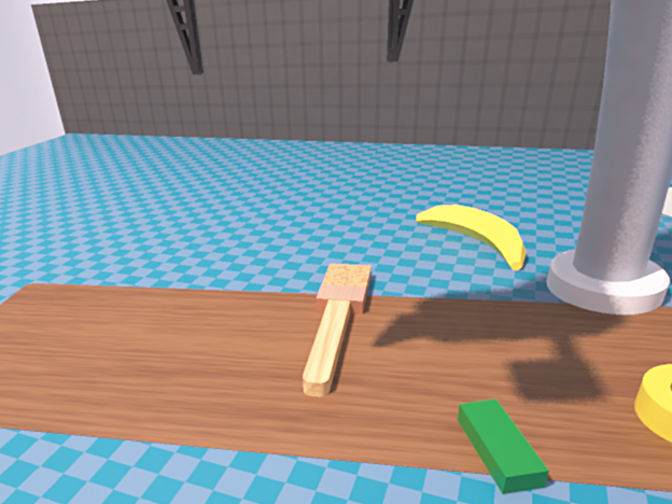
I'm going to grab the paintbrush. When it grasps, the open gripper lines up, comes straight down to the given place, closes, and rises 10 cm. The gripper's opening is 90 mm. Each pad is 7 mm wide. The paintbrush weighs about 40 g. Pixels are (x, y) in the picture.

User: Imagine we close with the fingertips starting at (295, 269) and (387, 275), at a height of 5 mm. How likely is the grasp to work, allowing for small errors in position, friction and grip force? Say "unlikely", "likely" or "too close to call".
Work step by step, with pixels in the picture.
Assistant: Way in: clear.
The fingers overlap it by 7 mm from their tips.
Width at the pads: 39 mm
Once gripped, the pads press on it head-on.
Weight: about 40 g
Center of mass: (338, 309), 74 mm horizontally from the middle of where it's gripped
The pads can hold that.
Answer: likely
